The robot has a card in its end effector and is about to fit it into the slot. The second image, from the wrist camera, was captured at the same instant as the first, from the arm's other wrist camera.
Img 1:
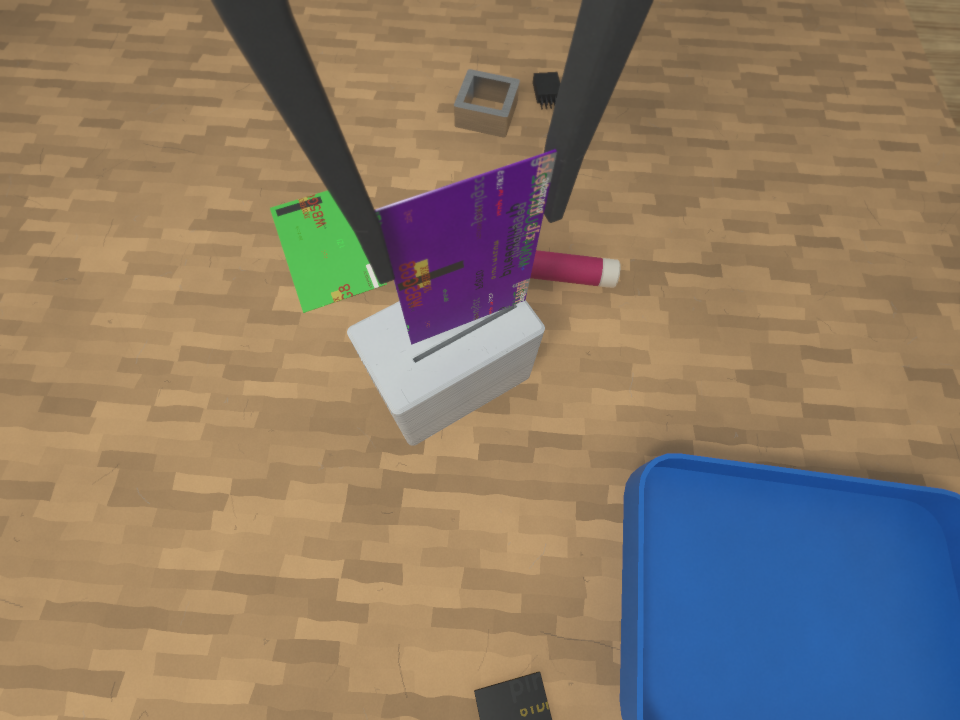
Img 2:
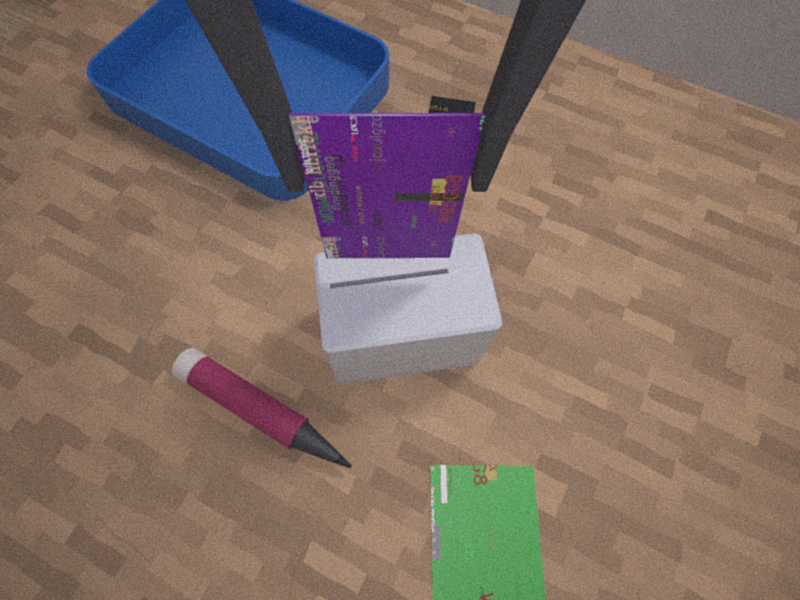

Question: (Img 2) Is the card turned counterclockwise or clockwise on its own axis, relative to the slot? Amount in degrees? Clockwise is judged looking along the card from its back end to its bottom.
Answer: Clockwise, 8 degrees
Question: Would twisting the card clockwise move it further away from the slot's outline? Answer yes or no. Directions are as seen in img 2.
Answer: Yes
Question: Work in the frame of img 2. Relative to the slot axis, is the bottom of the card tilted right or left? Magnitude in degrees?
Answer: 0 degrees
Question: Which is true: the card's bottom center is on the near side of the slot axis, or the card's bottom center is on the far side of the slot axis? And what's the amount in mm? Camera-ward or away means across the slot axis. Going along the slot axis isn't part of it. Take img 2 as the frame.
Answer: Far side, 2.7 mm
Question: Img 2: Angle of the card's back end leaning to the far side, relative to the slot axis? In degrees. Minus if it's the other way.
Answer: 0
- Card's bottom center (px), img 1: [469, 321]
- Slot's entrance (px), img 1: [466, 331]
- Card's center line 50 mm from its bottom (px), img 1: [469, 255]
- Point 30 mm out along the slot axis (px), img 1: [465, 299]
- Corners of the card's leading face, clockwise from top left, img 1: [413, 342], [521, 300], [522, 301], [414, 343]
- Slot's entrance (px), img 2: [389, 277]
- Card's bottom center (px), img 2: [388, 257]
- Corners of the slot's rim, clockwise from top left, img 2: [329, 283], [447, 267], [448, 272], [329, 288]
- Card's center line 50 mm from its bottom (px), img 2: [387, 190]
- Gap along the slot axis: 15.0 mm
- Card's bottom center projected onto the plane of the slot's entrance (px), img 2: [388, 272]
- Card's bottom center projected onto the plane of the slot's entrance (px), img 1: [469, 336]
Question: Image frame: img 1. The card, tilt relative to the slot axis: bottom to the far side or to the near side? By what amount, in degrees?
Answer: 0 degrees
